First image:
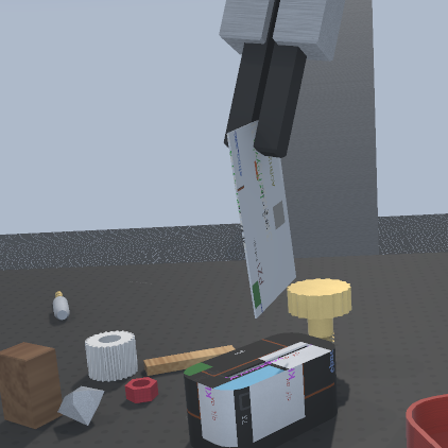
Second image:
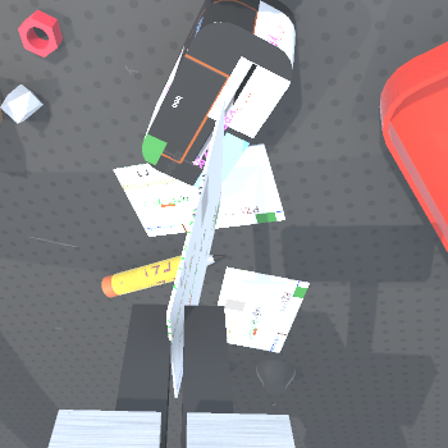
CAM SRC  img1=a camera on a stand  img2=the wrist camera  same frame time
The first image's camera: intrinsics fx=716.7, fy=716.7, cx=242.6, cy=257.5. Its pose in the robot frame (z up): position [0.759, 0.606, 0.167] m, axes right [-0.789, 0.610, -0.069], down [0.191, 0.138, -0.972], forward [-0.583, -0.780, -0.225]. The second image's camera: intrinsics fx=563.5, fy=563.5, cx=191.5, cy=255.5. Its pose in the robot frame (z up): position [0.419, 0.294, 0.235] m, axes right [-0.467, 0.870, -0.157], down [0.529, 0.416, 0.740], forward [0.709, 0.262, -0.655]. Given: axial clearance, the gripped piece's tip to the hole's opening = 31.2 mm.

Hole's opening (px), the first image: [270, 359]
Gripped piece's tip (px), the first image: [277, 296]
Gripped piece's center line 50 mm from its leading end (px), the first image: [263, 198]
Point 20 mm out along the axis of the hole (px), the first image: [268, 321]
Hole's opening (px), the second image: [223, 118]
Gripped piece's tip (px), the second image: [221, 154]
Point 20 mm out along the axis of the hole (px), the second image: [217, 147]
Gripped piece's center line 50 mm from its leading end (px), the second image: [196, 261]
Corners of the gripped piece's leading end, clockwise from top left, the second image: [222, 98], [225, 99], [221, 200], [218, 199]
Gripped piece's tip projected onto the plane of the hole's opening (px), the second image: [231, 107]
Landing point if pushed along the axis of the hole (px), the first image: [280, 356]

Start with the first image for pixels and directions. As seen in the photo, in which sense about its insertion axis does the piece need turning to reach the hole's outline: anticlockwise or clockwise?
clockwise

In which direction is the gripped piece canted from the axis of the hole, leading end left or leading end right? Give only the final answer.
Right

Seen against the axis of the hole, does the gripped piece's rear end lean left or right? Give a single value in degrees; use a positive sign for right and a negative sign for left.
-4.3

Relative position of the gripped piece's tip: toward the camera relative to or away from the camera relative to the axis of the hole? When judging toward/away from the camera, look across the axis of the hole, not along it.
Away

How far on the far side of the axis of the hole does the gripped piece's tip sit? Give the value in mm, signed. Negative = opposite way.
4

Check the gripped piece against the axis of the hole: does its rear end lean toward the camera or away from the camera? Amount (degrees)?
Toward, 4.5 deg

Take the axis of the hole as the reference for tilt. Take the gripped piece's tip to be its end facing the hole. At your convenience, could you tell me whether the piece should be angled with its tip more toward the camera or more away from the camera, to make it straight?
Toward

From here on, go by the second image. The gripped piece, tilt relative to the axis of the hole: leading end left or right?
Right

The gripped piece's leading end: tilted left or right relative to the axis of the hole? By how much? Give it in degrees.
Right, 1.5 deg
